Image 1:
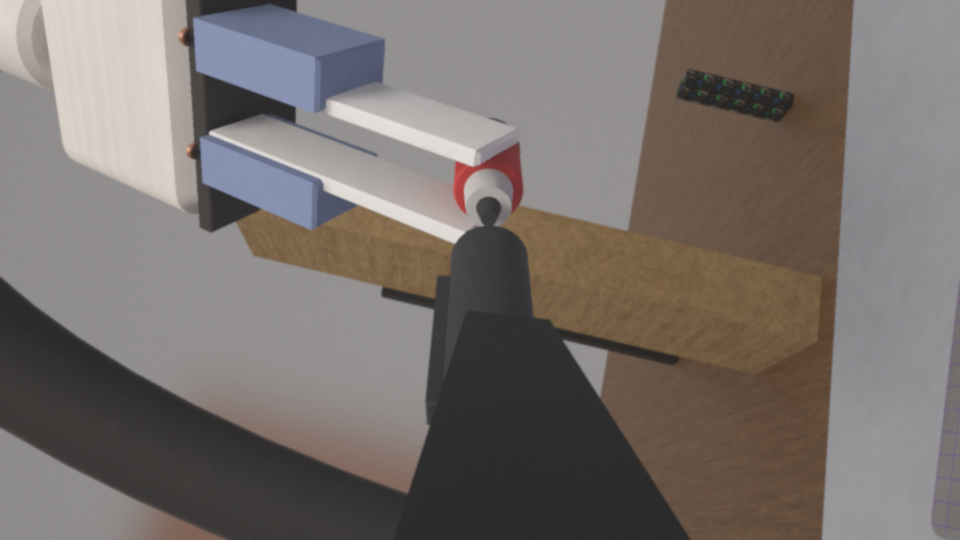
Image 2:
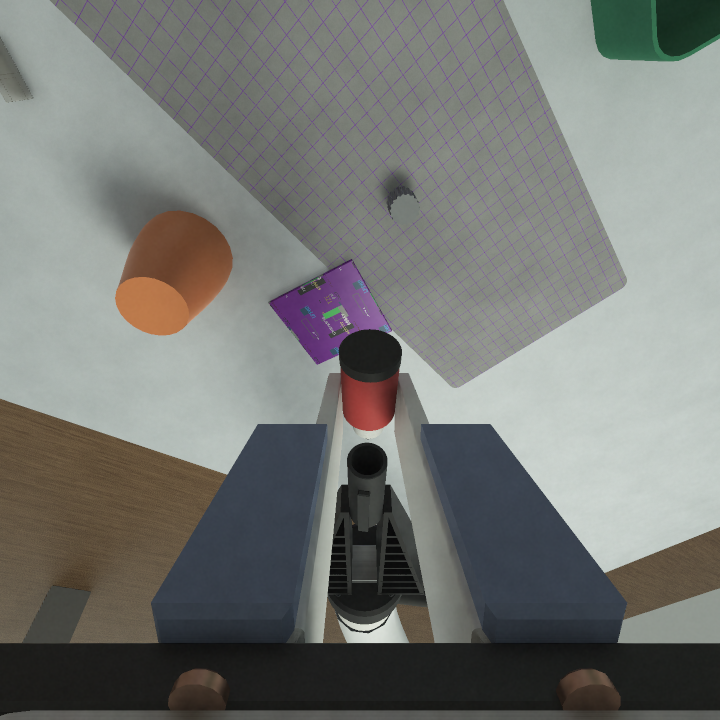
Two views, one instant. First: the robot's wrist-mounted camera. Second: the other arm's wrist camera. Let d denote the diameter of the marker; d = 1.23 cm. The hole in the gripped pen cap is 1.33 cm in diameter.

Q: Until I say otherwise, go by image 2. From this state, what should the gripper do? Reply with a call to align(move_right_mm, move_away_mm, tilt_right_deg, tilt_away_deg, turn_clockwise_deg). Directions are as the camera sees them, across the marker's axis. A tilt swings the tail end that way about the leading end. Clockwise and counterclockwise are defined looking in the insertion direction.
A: align(0.0, 0.0, 0, 0, 0)
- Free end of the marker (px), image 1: (488, 219)
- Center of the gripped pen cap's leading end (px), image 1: (489, 258)
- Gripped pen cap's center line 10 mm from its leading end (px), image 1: (489, 283)
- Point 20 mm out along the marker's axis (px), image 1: (489, 262)
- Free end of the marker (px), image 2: (368, 435)
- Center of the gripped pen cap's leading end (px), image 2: (367, 459)
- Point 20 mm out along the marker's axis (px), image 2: (367, 462)
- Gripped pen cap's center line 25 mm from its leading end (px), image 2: (366, 487)
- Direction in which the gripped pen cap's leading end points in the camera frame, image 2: [0.00, -0.69, -0.72]
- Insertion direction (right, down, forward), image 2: [0.00, -0.69, -0.72]
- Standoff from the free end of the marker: 18.2 mm
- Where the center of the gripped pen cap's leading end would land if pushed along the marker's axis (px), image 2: (368, 435)
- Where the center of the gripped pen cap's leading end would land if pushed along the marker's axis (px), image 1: (488, 219)
